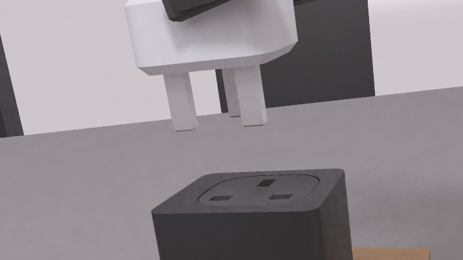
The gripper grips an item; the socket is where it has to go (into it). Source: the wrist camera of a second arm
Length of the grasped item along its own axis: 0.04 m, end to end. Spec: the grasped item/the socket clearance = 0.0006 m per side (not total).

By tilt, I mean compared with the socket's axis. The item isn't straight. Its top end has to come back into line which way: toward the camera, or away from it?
away
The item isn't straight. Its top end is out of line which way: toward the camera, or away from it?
toward
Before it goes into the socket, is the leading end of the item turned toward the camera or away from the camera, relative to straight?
away
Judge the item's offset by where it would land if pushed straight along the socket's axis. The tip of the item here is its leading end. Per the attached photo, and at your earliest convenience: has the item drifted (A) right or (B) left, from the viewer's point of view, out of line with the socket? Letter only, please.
B
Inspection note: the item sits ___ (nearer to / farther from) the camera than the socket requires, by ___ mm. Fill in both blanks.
Nearer to, 20 mm
